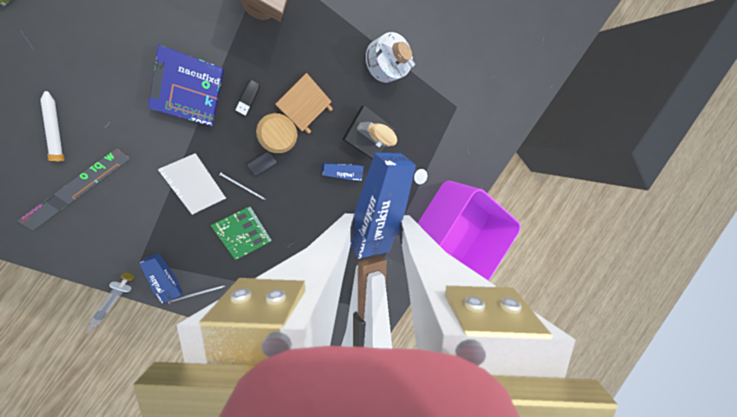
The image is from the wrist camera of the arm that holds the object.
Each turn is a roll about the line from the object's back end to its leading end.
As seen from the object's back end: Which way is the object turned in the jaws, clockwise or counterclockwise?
counterclockwise
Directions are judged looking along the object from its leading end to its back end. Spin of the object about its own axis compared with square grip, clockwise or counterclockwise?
clockwise
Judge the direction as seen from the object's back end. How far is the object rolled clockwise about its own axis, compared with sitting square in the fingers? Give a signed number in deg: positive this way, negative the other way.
-30
